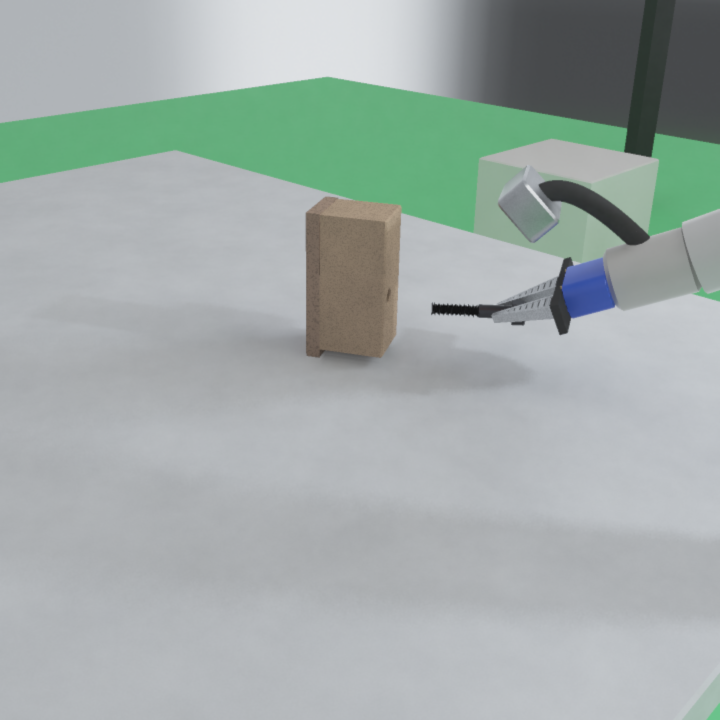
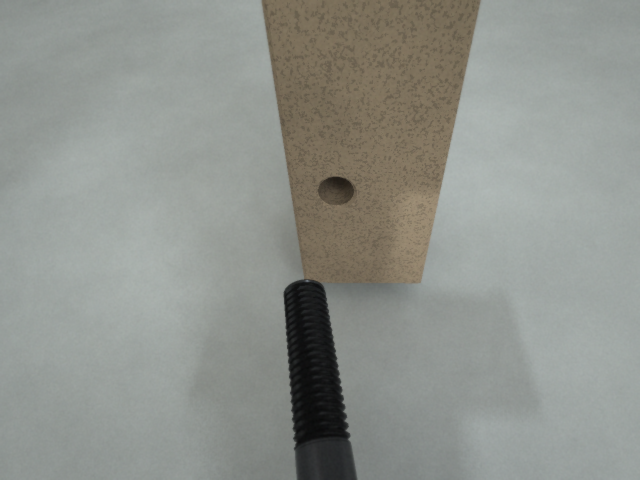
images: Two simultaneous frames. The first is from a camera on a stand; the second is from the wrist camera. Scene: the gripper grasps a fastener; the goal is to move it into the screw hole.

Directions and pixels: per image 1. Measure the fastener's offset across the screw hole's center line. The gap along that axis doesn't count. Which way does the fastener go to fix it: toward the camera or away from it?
Away from the camera, 5.1 mm.

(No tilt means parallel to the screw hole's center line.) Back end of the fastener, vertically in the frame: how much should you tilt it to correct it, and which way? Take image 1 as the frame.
4.5°, down

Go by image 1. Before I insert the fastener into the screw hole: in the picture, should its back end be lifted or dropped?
Dropped

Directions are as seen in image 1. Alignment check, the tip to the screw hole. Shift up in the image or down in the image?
Up

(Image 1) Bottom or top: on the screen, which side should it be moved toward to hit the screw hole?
top

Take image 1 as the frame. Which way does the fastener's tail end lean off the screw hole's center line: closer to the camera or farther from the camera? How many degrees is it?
9.7 degrees farther

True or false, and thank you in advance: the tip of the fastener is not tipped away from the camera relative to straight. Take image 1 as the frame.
True
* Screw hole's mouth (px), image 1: [388, 296]
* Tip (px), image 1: [431, 308]
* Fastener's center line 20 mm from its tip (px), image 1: [459, 310]
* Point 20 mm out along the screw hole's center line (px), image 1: [415, 299]
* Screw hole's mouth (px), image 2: [335, 193]
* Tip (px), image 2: [304, 291]
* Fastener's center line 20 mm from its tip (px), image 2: [314, 373]
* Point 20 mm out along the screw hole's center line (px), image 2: [333, 243]
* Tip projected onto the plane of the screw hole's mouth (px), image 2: [314, 200]
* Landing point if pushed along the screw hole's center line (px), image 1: [386, 302]

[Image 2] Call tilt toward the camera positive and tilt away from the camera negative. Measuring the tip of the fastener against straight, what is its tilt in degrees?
-1.8°

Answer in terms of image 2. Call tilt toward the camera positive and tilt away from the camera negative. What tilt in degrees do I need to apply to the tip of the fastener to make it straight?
+1.8°

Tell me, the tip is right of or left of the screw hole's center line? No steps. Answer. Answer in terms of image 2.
Left

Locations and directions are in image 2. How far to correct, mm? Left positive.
-6.2 mm
